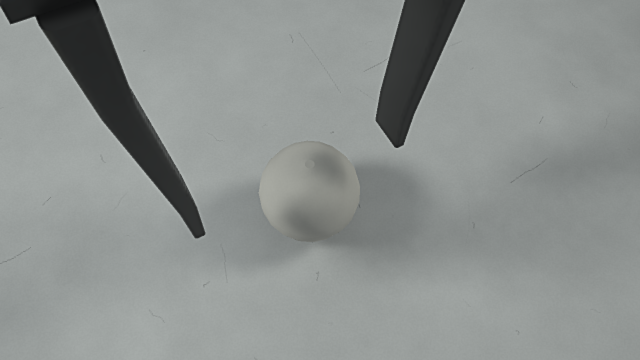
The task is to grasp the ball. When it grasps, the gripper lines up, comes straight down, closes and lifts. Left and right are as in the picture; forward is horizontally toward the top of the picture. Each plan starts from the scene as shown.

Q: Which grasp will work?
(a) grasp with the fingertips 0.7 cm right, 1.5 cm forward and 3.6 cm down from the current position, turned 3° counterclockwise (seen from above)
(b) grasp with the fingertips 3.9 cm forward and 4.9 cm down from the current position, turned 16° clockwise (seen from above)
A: (a)

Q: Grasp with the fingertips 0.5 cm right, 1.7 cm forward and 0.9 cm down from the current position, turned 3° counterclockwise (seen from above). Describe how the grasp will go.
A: The fingers miss it, and close on air.

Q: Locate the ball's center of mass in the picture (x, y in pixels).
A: (309, 191)
